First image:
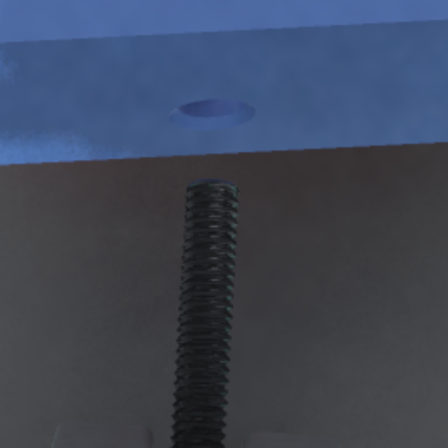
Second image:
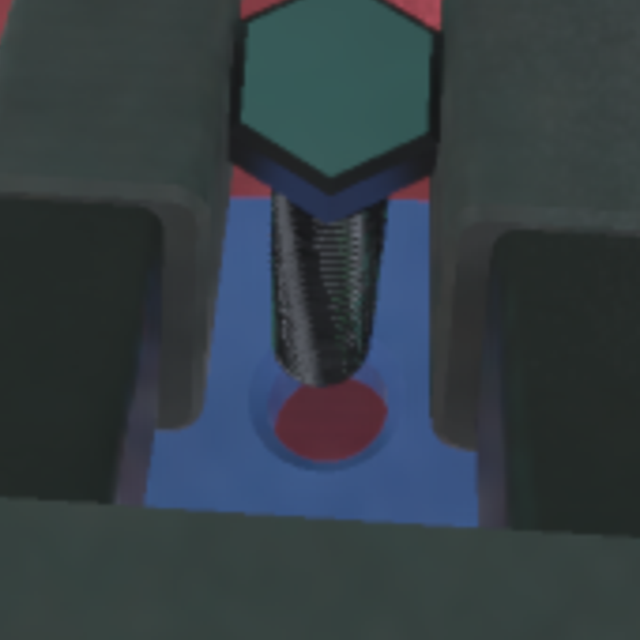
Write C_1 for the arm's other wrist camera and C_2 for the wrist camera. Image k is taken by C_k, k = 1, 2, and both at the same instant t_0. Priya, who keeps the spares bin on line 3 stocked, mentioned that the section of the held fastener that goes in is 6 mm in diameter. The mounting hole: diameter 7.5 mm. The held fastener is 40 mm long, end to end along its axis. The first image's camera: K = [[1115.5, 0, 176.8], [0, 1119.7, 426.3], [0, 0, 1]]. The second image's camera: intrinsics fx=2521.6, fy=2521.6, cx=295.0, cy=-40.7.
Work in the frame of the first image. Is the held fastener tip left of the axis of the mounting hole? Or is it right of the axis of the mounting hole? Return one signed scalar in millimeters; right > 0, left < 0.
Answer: -0.4
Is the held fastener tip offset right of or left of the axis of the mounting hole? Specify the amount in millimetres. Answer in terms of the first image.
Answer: Left, 0.4 mm
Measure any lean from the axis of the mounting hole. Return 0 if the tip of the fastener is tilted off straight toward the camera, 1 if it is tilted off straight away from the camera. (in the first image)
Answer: 1
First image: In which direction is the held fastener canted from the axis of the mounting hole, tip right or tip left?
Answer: Right
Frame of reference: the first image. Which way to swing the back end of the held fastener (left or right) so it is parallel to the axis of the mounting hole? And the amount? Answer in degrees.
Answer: Right, 6°
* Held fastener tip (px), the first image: (212, 188)
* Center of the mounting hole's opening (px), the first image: (212, 115)
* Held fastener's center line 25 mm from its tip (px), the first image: (199, 410)
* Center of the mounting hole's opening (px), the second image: (326, 397)
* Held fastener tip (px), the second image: (321, 340)
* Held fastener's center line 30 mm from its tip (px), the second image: (332, 156)
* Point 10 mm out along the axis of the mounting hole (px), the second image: (312, 329)
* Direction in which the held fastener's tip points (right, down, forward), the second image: [-0.01, 0.43, 0.90]
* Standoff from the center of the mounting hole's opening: 8.2 mm
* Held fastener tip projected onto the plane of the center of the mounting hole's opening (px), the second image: (332, 395)
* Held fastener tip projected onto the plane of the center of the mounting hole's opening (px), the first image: (209, 115)
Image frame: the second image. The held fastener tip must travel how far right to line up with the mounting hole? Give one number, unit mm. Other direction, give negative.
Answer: -0.4
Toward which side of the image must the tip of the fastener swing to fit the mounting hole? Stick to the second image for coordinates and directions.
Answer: Right
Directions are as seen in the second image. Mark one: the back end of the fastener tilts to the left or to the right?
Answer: right
